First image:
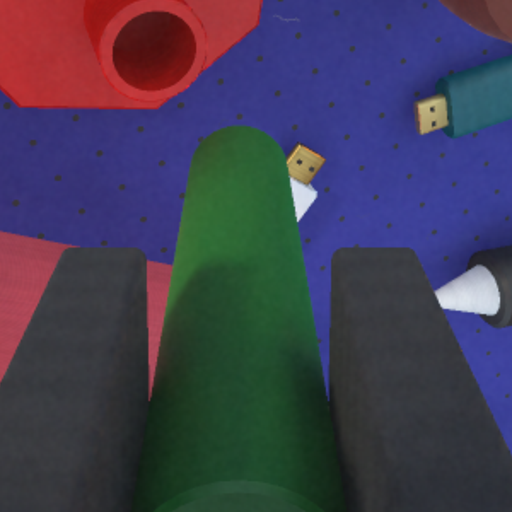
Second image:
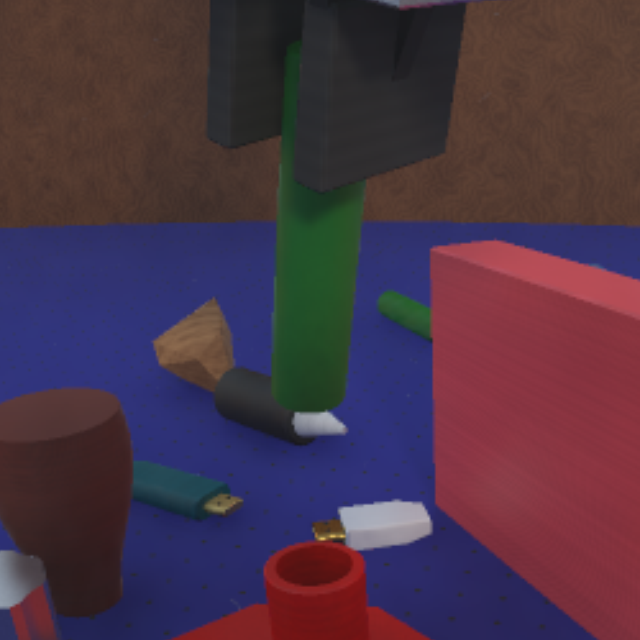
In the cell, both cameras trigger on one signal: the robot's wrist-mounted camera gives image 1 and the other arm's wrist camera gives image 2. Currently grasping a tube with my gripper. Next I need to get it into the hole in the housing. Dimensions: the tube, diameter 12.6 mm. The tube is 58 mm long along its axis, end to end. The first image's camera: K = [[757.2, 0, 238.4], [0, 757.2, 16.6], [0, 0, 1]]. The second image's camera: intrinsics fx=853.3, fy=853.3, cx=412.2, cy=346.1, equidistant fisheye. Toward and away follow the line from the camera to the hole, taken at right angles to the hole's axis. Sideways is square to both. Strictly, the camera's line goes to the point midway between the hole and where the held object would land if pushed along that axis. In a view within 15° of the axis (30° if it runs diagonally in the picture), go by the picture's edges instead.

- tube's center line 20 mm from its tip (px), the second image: (314, 288)
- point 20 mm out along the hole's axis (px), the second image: (304, 461)
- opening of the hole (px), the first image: (154, 51)
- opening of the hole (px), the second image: (314, 565)
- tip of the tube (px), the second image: (308, 390)
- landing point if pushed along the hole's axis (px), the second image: (320, 542)

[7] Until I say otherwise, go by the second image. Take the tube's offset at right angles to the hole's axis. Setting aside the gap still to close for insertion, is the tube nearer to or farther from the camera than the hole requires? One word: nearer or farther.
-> farther

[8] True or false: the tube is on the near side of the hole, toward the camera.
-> False

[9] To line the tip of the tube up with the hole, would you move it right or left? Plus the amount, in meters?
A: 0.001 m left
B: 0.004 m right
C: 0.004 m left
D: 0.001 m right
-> A

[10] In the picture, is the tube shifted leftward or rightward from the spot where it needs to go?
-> It's shifted rightward.
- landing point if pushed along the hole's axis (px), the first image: (184, 84)
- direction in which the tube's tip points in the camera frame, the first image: [0.00, -0.18, 0.98]
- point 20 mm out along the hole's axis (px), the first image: (184, 102)
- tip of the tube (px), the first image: (238, 172)
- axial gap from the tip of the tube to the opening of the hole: 0.029 m

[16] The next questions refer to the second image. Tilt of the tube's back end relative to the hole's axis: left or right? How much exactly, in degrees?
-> 6° right

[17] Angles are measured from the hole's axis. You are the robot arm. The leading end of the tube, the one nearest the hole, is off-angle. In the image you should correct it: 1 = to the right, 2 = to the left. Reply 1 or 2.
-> 1

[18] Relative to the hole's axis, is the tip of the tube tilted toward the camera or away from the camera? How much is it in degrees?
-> 18° away

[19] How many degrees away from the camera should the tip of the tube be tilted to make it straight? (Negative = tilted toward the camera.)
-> -18°

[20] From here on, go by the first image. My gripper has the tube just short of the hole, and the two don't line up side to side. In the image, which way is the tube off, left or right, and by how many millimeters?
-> Right, 1 mm

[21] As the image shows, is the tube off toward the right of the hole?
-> Yes

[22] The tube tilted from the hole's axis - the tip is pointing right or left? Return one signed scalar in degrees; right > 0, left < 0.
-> 12

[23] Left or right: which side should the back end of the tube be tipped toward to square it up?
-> Right
